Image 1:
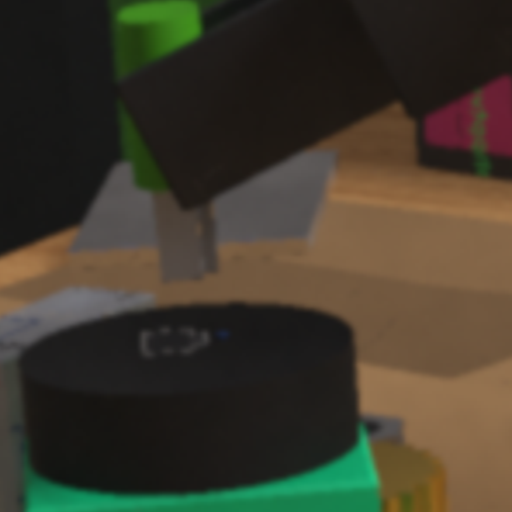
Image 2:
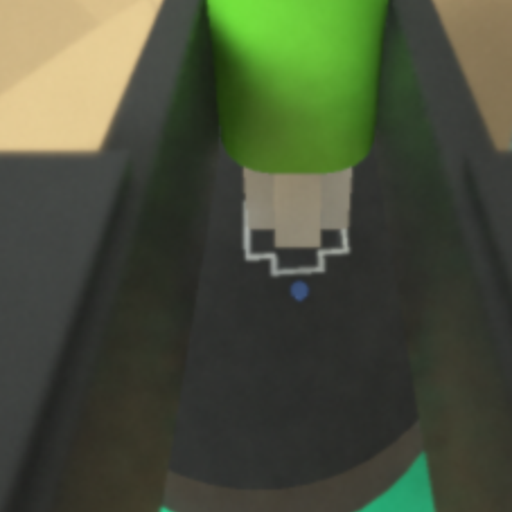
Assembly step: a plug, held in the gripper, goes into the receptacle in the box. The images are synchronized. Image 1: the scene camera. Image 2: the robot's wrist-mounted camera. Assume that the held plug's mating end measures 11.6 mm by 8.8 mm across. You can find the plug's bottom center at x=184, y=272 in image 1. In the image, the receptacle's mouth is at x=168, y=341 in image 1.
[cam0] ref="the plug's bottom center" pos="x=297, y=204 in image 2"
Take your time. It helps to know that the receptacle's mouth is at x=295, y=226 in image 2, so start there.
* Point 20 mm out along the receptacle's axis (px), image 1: x=157, y=218
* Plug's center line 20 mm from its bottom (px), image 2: x=297, y=97
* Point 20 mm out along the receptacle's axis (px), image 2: x=293, y=134
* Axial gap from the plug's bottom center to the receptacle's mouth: 11 mm
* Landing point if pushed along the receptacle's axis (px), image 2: x=298, y=251
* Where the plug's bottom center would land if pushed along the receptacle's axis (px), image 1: x=190, y=339
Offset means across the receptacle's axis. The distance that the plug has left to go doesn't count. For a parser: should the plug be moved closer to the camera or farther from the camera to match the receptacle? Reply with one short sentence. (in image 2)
It should be moved farther from the camera.
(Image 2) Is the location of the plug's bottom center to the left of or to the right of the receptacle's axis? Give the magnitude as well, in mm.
0 mm
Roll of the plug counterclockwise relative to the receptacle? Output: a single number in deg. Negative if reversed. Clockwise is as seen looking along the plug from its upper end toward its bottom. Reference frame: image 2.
-4
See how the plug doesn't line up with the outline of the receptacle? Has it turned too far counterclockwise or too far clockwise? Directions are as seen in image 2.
clockwise
